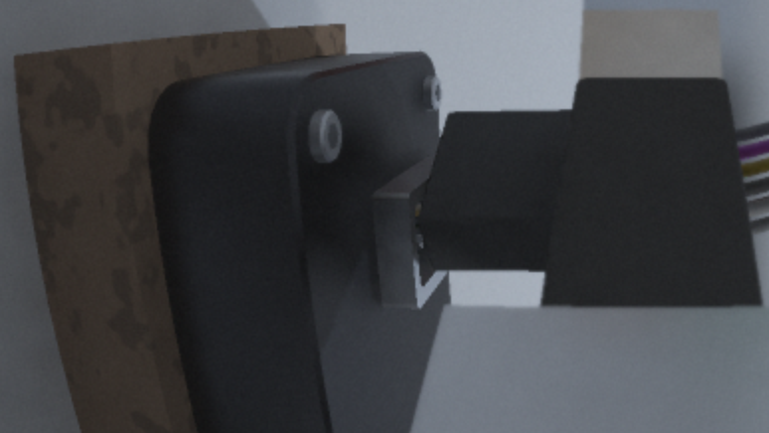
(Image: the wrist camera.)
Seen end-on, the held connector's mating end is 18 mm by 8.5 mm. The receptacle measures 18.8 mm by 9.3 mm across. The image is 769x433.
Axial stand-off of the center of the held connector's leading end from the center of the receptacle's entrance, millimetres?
0.9 mm
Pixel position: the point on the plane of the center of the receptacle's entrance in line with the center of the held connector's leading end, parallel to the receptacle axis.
(432, 188)
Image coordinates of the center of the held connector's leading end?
(440, 188)
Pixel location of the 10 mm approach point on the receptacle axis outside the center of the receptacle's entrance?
(523, 226)
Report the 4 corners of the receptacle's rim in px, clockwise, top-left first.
(414, 206), (456, 171), (460, 241), (421, 290)
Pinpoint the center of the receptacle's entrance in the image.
(439, 225)
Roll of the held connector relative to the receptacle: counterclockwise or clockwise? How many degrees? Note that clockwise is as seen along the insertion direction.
Counterclockwise, 32 degrees
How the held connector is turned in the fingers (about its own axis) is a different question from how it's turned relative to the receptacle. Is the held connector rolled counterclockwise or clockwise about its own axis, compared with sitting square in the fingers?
Counterclockwise
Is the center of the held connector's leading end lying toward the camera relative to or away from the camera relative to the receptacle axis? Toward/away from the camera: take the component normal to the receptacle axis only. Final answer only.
Toward
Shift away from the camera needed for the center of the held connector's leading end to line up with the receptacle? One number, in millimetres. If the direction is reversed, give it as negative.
3.0
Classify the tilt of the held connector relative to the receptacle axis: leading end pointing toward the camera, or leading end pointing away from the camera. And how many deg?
0 degrees
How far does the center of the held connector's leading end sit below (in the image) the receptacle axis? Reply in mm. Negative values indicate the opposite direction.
-4.3
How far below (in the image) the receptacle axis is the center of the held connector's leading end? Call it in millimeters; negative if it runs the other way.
-4.3
